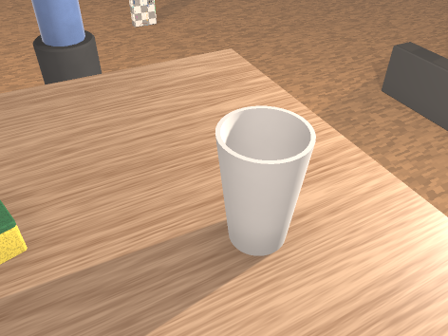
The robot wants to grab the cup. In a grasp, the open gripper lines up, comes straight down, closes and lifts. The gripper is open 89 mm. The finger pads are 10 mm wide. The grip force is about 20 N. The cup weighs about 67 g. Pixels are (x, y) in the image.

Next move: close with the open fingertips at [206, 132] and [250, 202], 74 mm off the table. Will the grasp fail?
Yes
